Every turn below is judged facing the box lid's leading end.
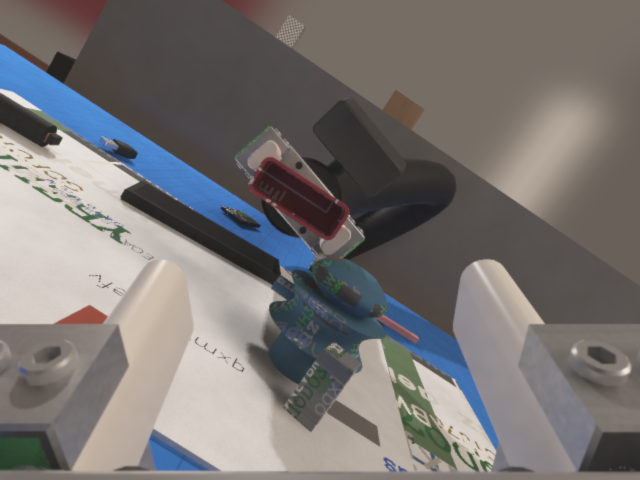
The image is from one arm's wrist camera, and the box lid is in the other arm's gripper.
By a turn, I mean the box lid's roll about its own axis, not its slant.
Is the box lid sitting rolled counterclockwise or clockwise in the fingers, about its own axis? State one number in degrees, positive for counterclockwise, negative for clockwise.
16

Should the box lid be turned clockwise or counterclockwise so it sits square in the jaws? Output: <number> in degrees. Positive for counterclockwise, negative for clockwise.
-16
